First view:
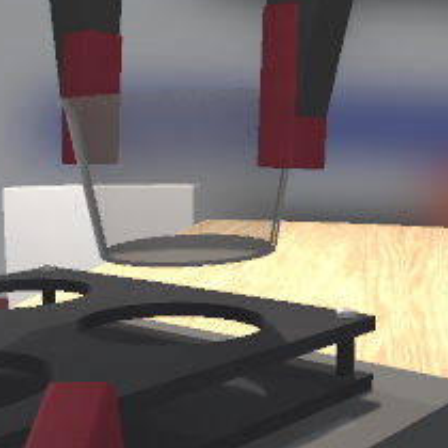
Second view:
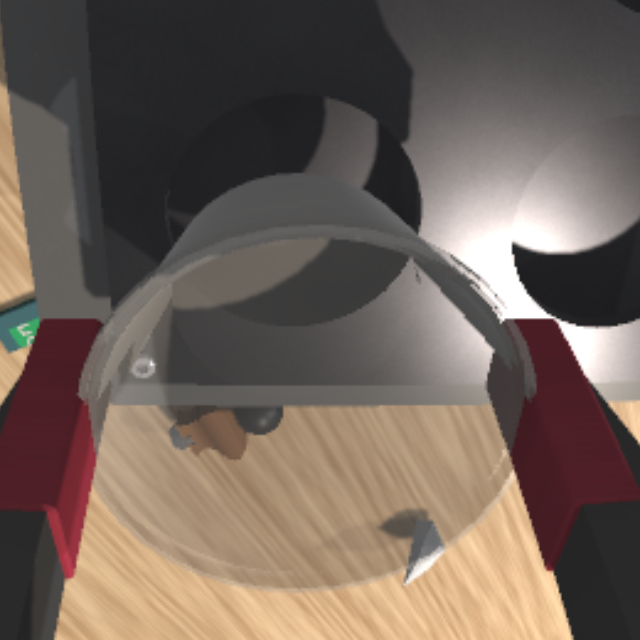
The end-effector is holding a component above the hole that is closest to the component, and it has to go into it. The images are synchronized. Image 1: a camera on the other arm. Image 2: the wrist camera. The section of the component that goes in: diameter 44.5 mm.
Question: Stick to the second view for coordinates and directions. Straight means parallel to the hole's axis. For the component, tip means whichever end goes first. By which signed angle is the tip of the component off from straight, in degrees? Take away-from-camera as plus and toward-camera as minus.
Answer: +2°
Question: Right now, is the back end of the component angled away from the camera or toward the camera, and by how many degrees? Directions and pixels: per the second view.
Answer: Toward the camera, 2 degrees
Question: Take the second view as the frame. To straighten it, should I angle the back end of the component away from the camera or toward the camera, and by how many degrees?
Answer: Away from the camera, 2 degrees
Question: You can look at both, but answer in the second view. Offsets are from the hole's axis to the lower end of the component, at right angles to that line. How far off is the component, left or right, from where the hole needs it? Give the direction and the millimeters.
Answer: 1 mm left
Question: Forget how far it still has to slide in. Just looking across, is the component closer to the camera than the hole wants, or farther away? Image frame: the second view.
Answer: farther away
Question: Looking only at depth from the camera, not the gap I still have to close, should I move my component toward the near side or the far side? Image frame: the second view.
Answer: Toward the near side.
